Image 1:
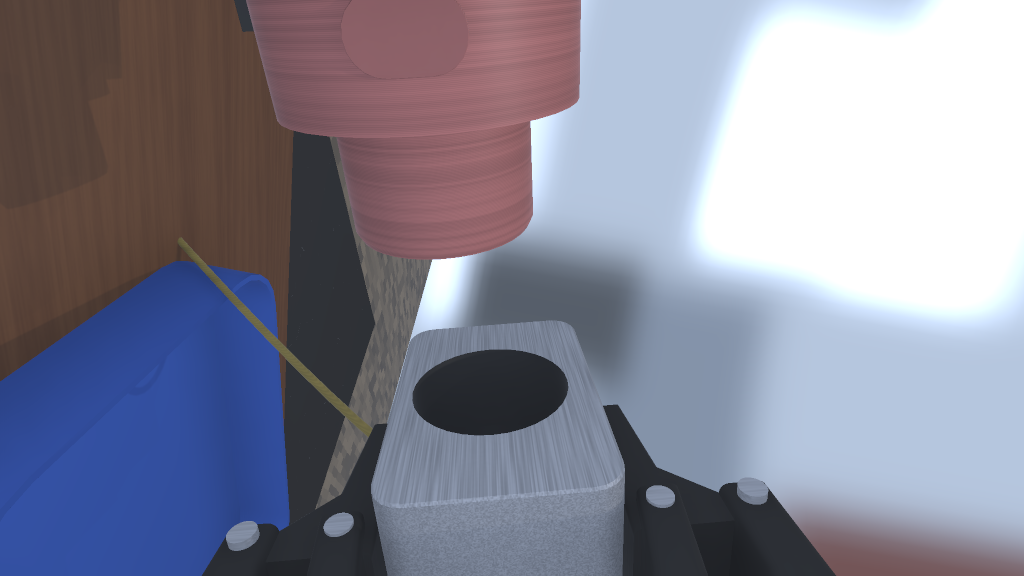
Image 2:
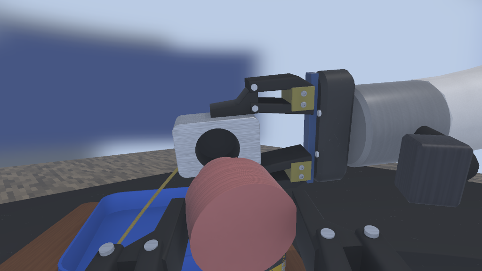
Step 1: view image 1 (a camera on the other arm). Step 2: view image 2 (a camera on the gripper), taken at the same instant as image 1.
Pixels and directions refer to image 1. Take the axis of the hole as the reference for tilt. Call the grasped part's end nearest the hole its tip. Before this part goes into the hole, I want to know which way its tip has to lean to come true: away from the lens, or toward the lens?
Toward the lens
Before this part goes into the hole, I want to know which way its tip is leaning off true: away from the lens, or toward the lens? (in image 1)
Away from the lens
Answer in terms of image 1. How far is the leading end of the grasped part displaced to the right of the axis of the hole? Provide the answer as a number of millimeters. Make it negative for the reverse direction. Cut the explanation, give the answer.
-5.4
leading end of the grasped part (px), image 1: [446, 222]
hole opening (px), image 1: [490, 386]
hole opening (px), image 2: [217, 149]
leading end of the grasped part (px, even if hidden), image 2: [222, 180]
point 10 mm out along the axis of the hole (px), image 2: [218, 155]
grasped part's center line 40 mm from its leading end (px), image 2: [242, 223]
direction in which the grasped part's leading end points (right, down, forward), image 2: [-0.29, -0.31, 0.91]
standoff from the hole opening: 35.1 mm
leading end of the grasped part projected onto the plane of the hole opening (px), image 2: [218, 156]
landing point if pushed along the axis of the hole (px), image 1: [464, 387]
